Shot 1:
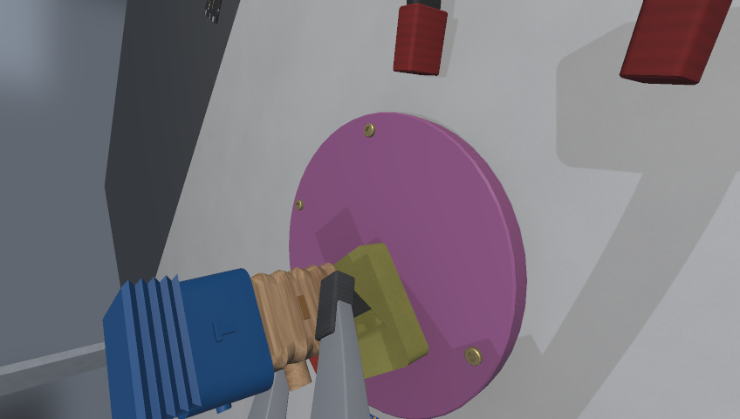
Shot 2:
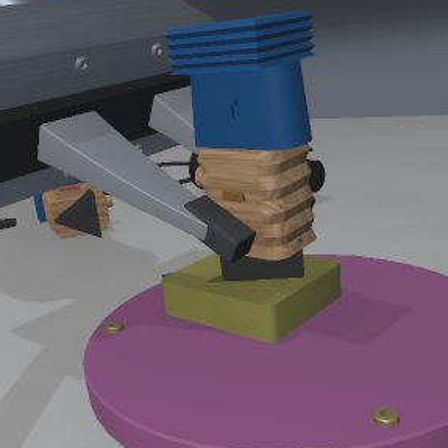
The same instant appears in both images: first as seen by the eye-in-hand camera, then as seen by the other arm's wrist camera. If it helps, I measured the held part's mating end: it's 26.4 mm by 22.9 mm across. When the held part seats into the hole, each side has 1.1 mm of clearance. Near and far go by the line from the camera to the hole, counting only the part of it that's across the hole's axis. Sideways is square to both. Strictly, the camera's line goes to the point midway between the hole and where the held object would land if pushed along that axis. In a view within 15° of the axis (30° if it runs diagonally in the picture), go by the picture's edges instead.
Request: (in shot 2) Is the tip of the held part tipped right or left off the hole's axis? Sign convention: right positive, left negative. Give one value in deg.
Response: +2
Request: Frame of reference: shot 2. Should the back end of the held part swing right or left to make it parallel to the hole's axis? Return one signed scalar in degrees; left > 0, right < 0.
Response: -2
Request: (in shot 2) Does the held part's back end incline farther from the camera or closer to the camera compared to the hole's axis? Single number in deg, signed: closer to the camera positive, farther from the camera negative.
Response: +3
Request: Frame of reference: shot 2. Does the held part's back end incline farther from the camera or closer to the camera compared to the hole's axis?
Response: Closer
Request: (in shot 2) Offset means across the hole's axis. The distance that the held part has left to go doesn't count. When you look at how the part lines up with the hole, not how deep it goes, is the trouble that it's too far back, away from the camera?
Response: No
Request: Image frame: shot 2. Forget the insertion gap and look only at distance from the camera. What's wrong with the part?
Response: Too close to the camera.
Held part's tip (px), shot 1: (345, 301)
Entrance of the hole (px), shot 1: (353, 316)
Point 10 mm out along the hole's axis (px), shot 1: (334, 322)
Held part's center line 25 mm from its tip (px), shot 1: (295, 315)
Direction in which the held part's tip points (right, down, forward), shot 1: [0.67, 0.01, 0.74]
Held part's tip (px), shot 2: (266, 270)
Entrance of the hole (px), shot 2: (250, 270)
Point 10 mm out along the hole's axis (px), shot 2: (248, 242)
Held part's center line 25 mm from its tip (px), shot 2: (257, 197)
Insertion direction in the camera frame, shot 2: [0.09, 0.93, 0.36]
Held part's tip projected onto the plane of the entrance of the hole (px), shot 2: (266, 274)
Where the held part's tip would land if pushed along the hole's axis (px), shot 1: (348, 300)
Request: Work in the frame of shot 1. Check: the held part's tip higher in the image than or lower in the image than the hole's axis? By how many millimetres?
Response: 6.8 mm higher
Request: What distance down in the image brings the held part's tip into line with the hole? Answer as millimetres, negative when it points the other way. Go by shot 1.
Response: +6.8
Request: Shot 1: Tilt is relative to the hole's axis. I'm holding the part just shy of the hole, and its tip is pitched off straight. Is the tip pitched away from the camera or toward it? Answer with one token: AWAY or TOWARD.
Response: AWAY
